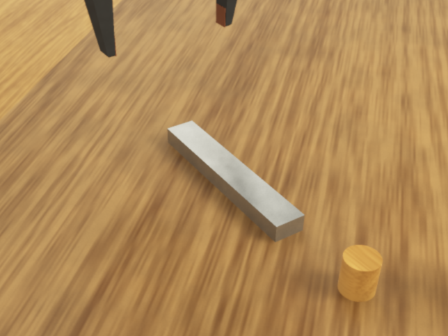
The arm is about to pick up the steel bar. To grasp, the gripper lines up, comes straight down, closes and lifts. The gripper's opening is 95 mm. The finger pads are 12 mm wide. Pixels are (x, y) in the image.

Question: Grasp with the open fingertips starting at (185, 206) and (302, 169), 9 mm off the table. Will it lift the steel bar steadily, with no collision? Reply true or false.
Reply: true
